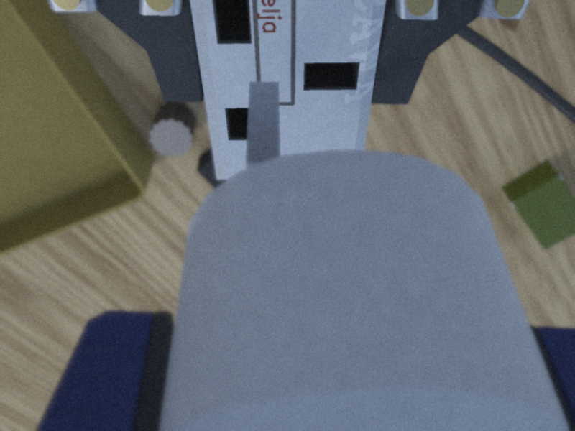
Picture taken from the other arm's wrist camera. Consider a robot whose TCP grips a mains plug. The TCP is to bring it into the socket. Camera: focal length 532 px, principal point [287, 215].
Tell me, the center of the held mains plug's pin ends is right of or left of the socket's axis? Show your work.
Tip at [323, 158], socket at [289, 77]
Gap along the axis ≈ 20.8 mm
Pushed straight in, it lands at [317, 79]
Its miss has a component of 27.2 px right
Scale that way ≈ 5.49 px/mm
Offset = 27.2 / 5.49 = 5.0 mm
Final answer: right
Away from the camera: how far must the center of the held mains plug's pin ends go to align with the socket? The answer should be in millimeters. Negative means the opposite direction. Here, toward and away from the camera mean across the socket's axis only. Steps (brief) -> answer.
Tip at [323, 158], socket at [289, 77]
Gap along the axis ≈ 20.8 mm
Pushed straight in, it lands at [317, 79]
Its miss has a component of 4.7 px farther from the camera
Scale that way ≈ 4.6 px/mm
Offset = 4.7 / 4.6 = 1.0 mm
Final answer: -1.0
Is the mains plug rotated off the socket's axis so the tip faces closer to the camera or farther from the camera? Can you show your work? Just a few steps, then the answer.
If it were straight, the mains plug would be seen about 44° from end-on
It's seen about 41° from end-on
Its back end leans 44 - 41 = 3° closer to the camera, so its tip points farther from the camera
Final answer: farther
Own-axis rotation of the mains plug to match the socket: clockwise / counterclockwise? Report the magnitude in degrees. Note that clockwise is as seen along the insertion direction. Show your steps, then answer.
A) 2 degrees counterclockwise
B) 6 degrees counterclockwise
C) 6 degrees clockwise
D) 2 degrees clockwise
Across its tip, its midline runs from [250, 157] to [396, 159]
Matched to the socket, that would run from [251, 159] to [396, 157]
So it's rolled about 2° clockwise
Final answer: A
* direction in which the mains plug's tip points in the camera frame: [-0.02, -0.73, 0.68]
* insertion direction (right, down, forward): [-0.02, -0.76, 0.65]
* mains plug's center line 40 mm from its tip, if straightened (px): [345, 413]
